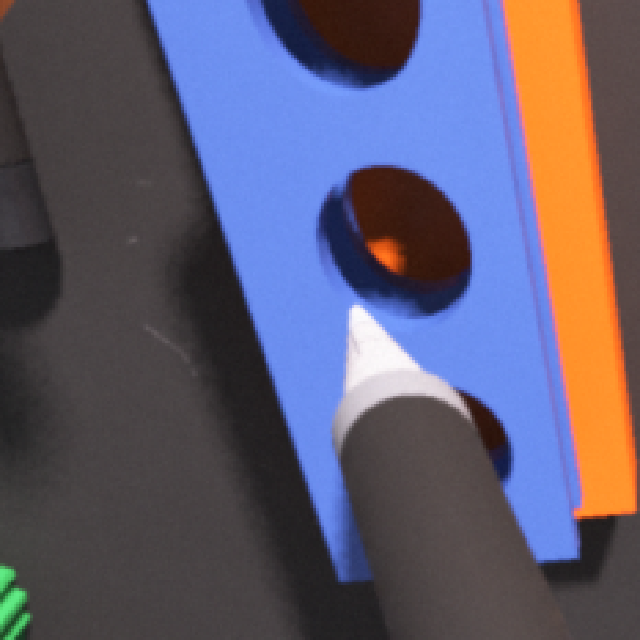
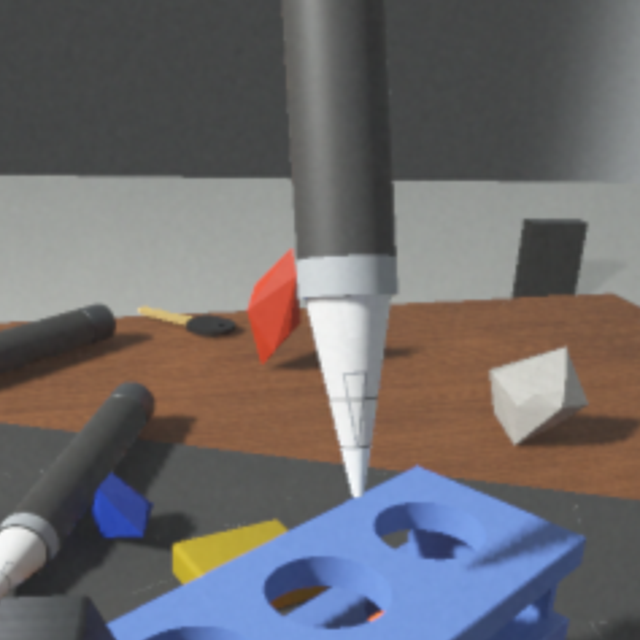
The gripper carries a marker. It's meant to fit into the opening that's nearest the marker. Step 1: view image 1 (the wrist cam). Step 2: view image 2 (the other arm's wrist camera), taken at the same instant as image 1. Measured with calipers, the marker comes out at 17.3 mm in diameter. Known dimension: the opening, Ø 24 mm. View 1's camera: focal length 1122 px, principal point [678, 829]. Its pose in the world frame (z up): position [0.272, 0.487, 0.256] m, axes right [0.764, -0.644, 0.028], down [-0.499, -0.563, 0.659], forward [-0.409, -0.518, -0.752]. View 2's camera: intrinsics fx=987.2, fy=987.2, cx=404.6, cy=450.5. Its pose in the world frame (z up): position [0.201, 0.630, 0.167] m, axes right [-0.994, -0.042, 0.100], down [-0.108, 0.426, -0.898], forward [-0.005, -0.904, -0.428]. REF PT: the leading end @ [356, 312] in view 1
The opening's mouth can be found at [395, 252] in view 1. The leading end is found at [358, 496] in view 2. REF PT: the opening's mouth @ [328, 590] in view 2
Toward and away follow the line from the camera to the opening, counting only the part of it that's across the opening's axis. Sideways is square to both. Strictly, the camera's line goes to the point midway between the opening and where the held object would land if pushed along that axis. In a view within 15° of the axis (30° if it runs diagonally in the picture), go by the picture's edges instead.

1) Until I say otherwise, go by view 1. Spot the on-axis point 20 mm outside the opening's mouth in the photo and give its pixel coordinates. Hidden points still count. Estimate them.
[372, 290]
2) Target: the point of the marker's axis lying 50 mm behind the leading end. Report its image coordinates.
[427, 499]
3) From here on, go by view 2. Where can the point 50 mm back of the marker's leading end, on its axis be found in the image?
[344, 209]
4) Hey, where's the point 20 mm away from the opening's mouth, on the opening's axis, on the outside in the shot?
[335, 495]
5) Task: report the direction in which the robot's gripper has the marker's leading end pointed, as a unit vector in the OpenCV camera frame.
[0.04, 0.99, 0.12]
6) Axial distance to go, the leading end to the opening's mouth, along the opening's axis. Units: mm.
20.1 mm
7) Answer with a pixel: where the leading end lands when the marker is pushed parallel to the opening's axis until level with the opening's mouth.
[350, 591]
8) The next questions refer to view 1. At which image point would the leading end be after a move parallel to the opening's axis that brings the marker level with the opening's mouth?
[380, 272]
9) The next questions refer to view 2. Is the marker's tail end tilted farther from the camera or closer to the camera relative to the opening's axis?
Farther
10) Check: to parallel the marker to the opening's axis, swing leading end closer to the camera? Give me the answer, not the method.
No
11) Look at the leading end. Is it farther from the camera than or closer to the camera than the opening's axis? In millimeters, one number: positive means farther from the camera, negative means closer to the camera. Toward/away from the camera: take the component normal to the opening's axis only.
+0.3
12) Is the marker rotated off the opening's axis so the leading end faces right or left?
Right
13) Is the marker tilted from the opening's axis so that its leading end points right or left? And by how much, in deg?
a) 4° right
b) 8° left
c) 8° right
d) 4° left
c
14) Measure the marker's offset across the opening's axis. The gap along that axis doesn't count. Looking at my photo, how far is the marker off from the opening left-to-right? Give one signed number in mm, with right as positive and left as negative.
+4.1 mm
